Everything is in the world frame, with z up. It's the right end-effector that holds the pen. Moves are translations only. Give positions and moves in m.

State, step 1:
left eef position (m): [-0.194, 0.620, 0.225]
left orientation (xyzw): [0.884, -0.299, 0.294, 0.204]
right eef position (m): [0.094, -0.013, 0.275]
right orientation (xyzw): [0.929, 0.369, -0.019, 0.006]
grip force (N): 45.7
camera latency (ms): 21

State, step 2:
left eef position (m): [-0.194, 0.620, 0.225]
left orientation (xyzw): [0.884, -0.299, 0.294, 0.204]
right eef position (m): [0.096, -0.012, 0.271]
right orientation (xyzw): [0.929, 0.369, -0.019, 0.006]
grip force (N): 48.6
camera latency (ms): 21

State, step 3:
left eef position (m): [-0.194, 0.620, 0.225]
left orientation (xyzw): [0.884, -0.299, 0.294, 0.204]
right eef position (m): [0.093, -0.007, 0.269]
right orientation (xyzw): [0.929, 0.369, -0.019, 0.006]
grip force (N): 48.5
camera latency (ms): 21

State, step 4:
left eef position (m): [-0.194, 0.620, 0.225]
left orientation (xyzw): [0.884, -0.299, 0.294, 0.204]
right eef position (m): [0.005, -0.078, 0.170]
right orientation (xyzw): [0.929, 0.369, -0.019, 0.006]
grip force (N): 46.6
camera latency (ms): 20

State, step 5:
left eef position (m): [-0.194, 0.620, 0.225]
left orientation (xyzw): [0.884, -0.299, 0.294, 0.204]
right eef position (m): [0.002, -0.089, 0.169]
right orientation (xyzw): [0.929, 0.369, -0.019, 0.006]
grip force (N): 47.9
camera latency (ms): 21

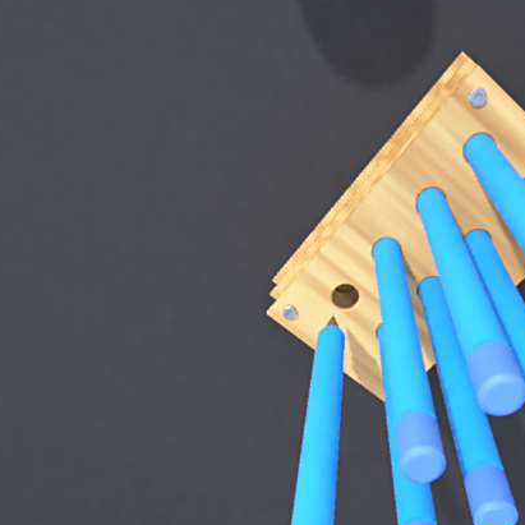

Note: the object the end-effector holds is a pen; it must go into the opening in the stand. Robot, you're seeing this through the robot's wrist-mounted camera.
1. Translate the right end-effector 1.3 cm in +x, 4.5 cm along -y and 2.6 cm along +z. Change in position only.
[0.013, -0.045, 0.026]
